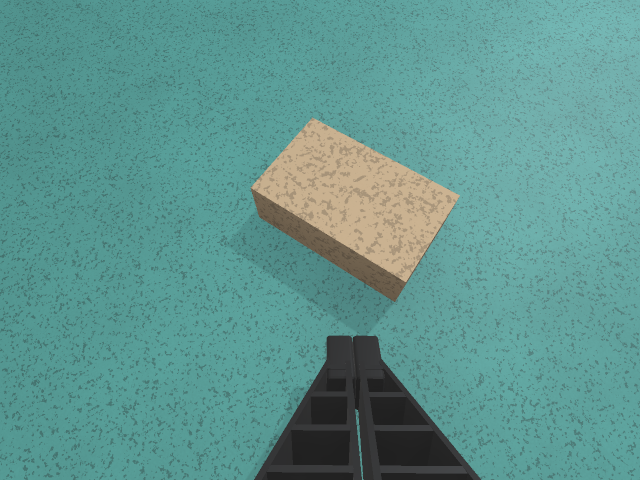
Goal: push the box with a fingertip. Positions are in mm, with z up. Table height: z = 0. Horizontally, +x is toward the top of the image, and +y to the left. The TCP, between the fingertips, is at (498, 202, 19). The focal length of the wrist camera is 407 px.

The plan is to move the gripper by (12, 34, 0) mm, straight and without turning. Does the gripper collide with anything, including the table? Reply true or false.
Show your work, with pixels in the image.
Path of the gripper's tip: (351, 351) to (258, 317)
Height above the table: 19 mm to 19 mm
Nothing is in the way.
Answer: false
